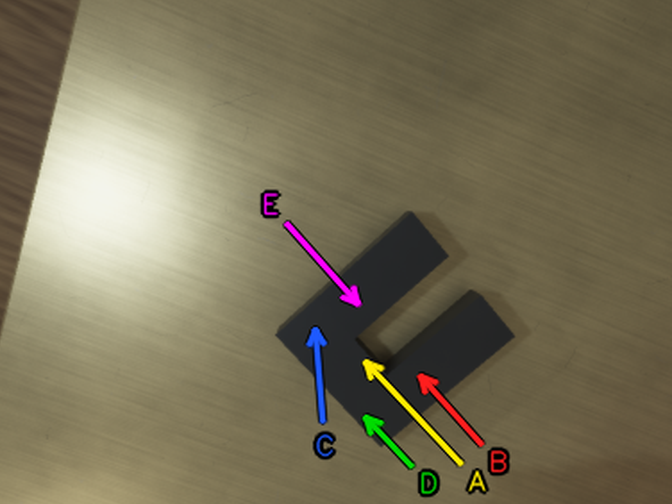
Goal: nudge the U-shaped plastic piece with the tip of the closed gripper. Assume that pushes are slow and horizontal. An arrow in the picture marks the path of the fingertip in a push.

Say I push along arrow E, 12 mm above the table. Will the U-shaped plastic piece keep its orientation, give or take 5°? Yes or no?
Yes
